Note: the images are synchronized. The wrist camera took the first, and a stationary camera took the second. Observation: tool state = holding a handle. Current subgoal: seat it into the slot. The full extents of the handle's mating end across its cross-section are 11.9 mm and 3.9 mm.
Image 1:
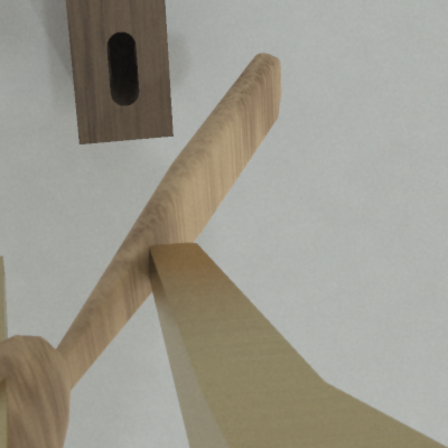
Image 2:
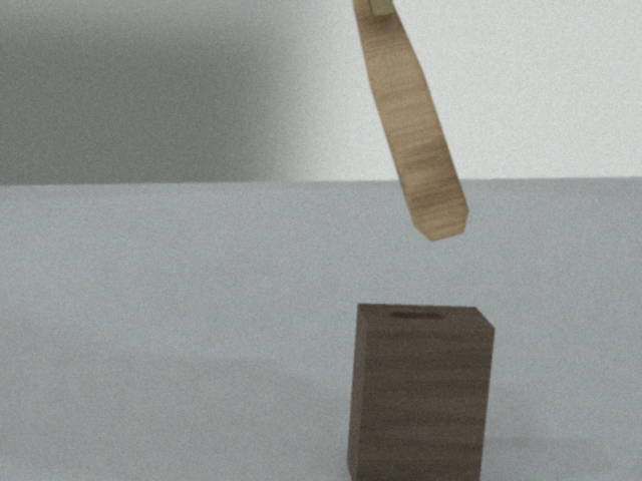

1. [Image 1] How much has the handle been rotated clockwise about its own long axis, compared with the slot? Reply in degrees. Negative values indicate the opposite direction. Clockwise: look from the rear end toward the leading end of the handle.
1
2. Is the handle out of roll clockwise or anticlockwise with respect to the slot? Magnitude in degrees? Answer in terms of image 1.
Clockwise, 1 degree
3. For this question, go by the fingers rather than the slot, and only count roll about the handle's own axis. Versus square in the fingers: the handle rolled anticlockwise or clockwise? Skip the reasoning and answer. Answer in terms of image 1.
Anticlockwise
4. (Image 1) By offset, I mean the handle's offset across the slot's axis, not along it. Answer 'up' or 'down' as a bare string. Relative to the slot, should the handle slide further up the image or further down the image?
down
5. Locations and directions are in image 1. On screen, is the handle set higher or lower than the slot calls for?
higher
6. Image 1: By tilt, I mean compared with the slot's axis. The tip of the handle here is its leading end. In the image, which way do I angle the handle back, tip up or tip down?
Tip down
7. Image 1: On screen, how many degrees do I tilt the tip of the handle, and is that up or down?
19°, down
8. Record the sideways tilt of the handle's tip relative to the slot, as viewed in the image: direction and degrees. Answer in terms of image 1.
Right, 25°
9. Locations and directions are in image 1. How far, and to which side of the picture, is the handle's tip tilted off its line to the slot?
25° to the right
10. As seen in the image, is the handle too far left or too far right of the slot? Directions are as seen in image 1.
Too far right
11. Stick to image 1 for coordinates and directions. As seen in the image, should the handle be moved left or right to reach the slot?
Left
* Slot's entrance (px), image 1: (123, 69)
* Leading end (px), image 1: (273, 77)
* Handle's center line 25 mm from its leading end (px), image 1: (216, 158)
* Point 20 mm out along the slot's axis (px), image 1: (124, 85)
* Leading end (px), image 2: (447, 236)
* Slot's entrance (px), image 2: (417, 315)
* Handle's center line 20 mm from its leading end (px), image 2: (418, 146)
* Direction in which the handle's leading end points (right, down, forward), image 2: [0.27, 0.93, -0.23]
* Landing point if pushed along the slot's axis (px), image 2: (437, 347)
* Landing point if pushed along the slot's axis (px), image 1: (253, 58)
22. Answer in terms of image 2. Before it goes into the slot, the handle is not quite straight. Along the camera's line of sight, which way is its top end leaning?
Away from the camera
